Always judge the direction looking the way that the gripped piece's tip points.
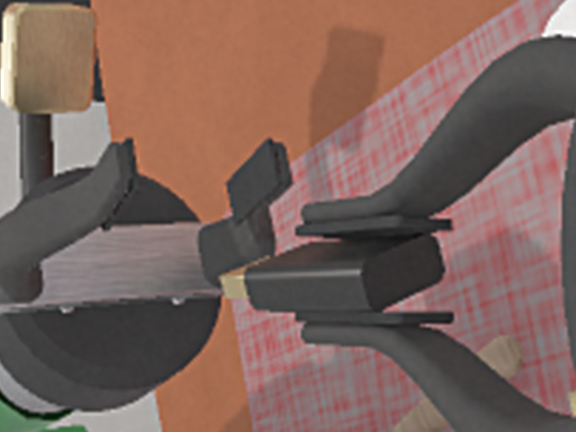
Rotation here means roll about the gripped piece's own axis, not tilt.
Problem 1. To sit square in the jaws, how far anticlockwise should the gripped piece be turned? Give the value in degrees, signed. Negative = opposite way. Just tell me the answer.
-20
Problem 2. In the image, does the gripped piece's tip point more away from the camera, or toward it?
away
